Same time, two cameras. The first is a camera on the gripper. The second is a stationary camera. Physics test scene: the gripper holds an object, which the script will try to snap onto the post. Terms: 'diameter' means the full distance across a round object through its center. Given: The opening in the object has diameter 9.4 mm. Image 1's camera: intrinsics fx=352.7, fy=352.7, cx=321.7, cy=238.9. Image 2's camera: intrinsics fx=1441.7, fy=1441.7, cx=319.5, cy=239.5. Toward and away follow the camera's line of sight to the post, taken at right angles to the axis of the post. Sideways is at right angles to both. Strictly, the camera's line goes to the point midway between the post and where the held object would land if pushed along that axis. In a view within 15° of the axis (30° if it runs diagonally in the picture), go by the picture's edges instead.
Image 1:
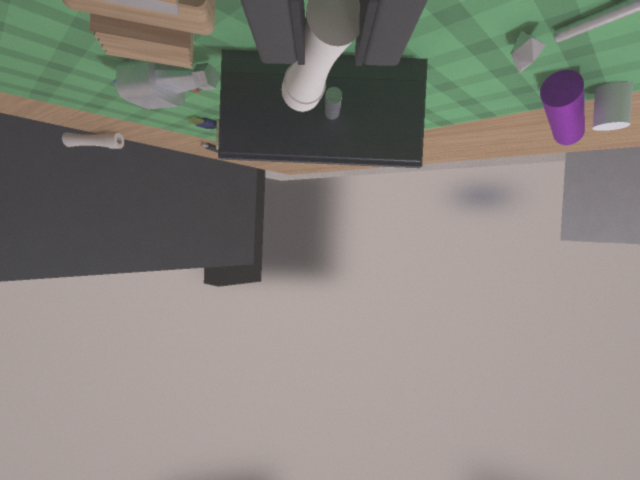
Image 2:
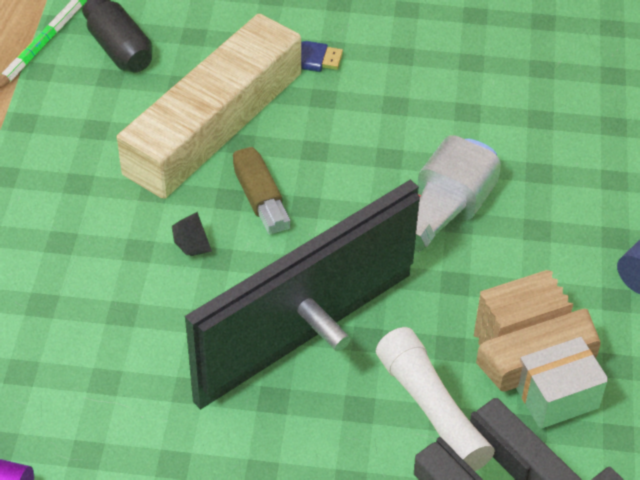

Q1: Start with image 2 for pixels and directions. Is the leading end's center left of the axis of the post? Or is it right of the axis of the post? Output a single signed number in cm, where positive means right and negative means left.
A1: 1.70
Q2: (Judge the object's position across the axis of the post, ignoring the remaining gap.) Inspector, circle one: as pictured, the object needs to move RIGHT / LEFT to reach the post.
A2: Left
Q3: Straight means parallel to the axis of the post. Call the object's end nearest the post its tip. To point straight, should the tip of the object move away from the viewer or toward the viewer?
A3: toward
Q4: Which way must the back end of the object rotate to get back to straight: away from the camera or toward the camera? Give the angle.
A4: Away from the camera, 8°
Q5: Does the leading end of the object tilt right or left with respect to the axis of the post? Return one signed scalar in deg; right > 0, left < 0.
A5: 9
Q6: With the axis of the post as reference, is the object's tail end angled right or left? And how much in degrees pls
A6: Left, 9°
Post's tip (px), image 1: [333, 95]
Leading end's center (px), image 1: [301, 91]
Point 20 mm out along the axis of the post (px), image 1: [335, 79]
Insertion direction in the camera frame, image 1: [-0.01, -0.03, 1.00]
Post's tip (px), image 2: [342, 344]
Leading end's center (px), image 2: [394, 342]
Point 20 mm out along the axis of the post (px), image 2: [371, 372]
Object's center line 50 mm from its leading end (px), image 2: [451, 424]
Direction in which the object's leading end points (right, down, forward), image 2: [-0.46, -0.66, 0.60]
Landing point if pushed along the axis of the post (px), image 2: [371, 319]
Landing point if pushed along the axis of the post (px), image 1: [302, 103]
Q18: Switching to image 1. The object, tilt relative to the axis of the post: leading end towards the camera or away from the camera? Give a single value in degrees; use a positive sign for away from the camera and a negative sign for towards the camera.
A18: 3
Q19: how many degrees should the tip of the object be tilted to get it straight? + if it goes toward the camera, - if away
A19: +3°
